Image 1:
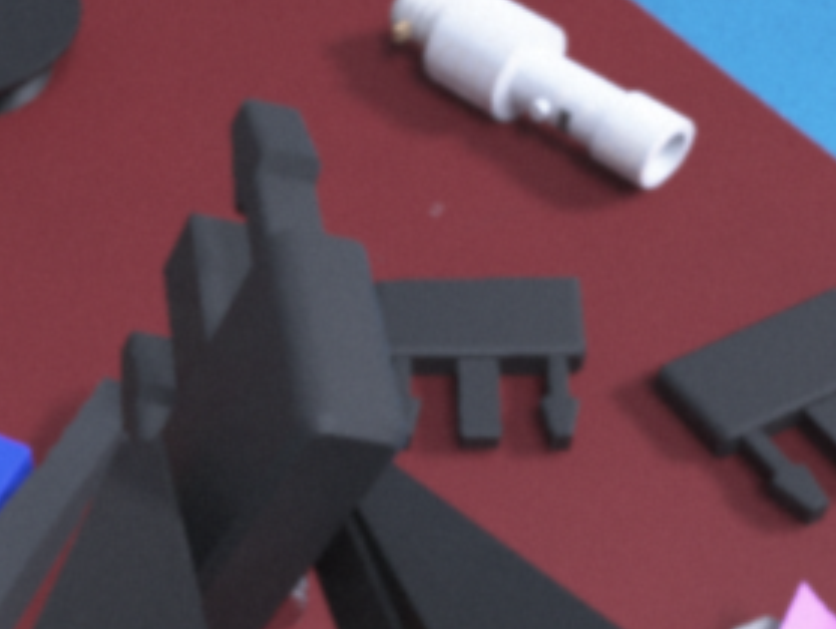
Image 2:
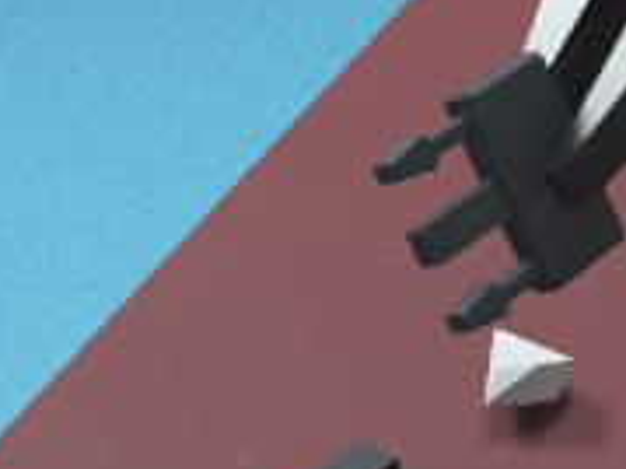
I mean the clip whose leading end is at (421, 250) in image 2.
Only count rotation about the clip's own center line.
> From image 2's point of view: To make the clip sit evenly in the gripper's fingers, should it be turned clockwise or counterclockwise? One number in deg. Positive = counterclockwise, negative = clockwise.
-17
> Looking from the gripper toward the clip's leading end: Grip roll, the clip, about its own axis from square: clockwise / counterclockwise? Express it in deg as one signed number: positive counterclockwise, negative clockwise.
-17
